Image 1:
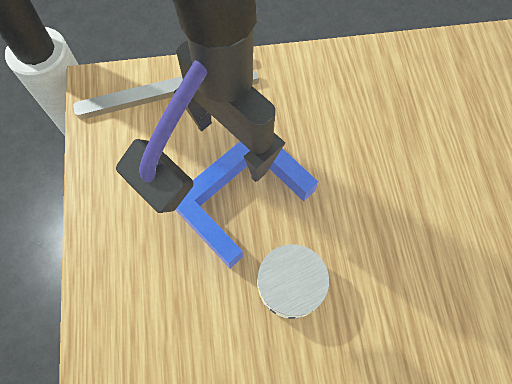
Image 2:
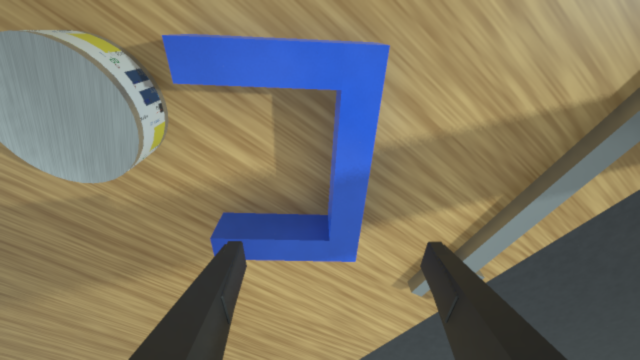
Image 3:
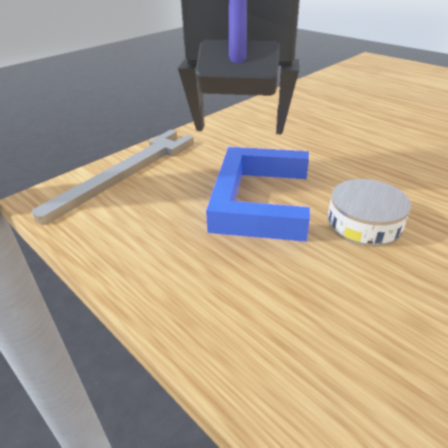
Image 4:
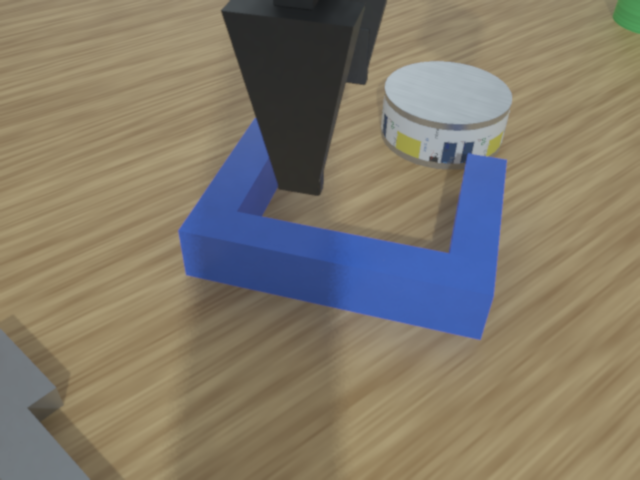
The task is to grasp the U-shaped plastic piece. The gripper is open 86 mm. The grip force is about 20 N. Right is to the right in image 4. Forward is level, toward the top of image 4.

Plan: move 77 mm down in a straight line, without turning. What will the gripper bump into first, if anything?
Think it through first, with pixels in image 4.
Path of the gripper's tip: (328, 127) to (323, 252)
Height above the table: 90 mm to 13 mm
Nothing is in the way.
Answer: Nothing
